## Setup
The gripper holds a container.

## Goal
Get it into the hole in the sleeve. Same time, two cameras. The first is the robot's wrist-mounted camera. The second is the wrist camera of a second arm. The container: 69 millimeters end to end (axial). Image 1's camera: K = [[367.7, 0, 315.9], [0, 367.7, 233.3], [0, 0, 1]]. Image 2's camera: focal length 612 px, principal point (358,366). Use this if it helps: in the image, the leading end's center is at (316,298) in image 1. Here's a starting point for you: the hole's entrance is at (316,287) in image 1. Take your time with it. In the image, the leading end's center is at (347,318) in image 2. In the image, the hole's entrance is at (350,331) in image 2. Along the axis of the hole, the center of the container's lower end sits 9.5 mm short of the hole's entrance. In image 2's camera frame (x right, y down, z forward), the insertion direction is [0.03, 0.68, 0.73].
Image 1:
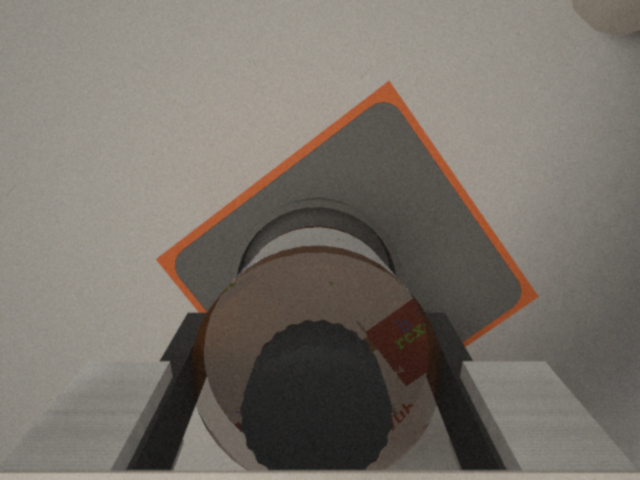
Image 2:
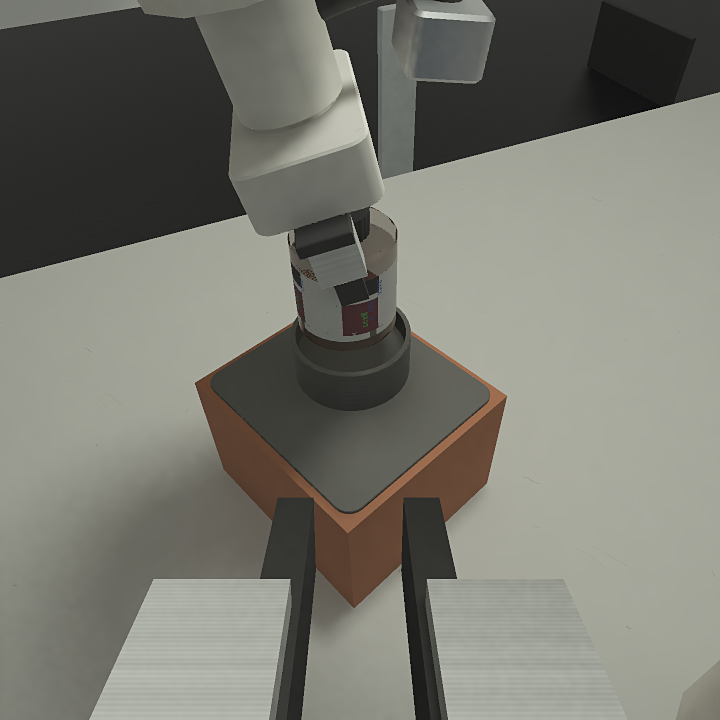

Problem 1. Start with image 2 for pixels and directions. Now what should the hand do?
It's lined up and straight, so guide it straight in.
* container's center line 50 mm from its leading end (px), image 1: (316,365)
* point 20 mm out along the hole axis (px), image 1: (316,303)
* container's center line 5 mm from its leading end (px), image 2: (347,311)
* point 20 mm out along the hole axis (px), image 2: (349,304)
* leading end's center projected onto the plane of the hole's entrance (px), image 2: (348,331)
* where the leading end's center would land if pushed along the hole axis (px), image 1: (316,290)
